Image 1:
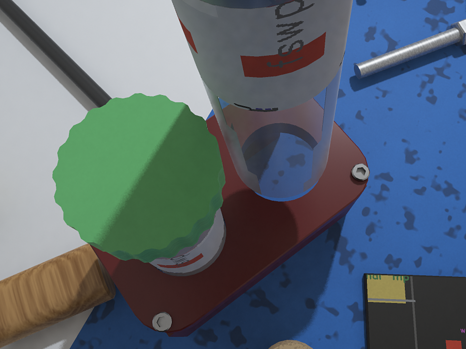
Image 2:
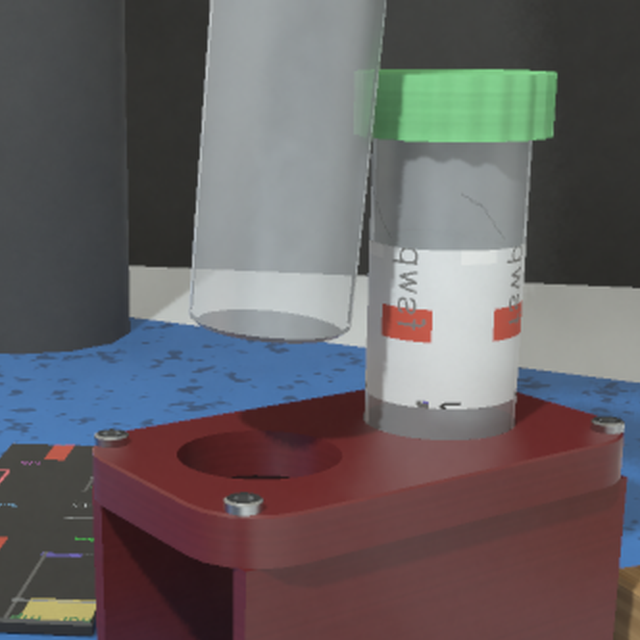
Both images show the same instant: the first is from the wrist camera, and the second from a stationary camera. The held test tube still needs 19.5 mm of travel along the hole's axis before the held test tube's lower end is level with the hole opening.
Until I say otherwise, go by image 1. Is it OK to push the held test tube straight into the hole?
No. Tilt the held test tube's top 5° right, pivoting on its leading end. Shift the held test tube 5.2 mm to the far side. Then slide it straight in.
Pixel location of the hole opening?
[280, 161]
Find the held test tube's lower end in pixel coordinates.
[280, 153]
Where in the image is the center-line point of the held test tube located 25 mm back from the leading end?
[275, 112]
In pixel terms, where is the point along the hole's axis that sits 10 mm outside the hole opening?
[282, 149]
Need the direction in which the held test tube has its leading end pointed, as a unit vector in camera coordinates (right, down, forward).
[0.13, 0.32, 0.94]
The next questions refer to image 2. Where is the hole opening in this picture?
[259, 453]
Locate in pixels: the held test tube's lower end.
[269, 325]
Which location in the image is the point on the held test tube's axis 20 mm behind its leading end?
[280, 197]
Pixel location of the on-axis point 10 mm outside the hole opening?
[259, 392]
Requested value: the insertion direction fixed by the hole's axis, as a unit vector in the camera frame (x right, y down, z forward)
[0.00, 0.95, 0.30]
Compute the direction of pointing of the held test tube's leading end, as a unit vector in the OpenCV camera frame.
[-0.08, 0.95, 0.31]
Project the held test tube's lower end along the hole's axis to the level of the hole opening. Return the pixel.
[268, 444]
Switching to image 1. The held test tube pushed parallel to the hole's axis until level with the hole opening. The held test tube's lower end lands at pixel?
[277, 176]
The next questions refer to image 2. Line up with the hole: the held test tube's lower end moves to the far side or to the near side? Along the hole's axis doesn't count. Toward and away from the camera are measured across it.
Near side
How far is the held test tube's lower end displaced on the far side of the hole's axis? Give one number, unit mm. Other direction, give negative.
+5.0
